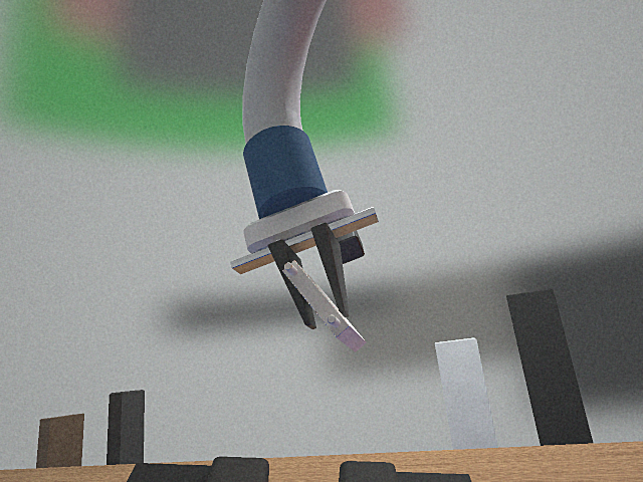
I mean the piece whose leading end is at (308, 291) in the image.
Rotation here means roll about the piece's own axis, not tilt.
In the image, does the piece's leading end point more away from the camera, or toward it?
Toward
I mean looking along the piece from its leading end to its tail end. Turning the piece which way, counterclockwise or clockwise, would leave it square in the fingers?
Clockwise
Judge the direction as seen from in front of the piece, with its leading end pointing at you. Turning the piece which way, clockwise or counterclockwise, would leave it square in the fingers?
Clockwise
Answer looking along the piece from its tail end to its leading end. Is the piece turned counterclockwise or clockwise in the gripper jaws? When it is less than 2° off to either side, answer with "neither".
Clockwise
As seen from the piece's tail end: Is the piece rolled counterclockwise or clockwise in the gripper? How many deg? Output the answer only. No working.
Clockwise, 22°
